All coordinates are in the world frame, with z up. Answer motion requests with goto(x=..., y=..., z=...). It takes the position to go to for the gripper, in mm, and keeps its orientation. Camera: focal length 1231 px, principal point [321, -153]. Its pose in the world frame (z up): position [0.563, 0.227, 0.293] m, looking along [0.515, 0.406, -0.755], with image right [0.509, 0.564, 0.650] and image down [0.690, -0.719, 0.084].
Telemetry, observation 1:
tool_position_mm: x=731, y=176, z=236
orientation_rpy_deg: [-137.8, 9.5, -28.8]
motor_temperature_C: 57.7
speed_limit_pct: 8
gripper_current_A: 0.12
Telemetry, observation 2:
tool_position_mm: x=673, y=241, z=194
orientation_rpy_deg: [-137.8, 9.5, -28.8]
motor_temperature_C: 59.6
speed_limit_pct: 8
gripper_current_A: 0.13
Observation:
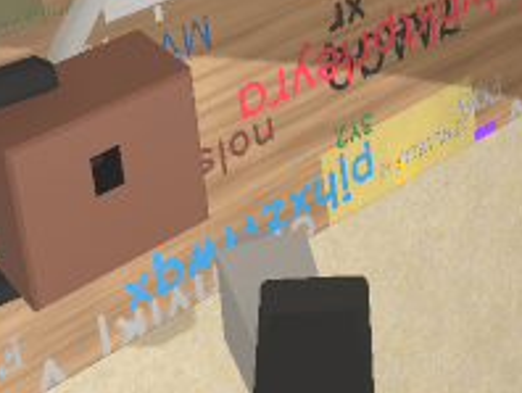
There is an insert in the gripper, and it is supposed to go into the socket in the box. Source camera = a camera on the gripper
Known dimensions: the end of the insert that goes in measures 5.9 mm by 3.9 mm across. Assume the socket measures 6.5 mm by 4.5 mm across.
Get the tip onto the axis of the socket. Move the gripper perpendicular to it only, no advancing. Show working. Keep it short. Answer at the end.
Now at x=673, y=241, z=194
Move by x=1, y=-5, z=-1
x: 673 + 1 = 674
y: 241 - 5 = 236
z: 194 - 1 = 193
Answer: goto(x=674, y=236, z=193)
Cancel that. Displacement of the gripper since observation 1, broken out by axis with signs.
x=-58, y=65, z=-42
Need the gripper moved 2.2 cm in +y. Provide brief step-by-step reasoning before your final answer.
Now at x=673, y=241, z=194
Move by x=0, y=22, z=0
x: 673 + 0 = 673
y: 241 + 22 = 263
z: 194 + 0 = 194
Answer: goto(x=673, y=263, z=194)
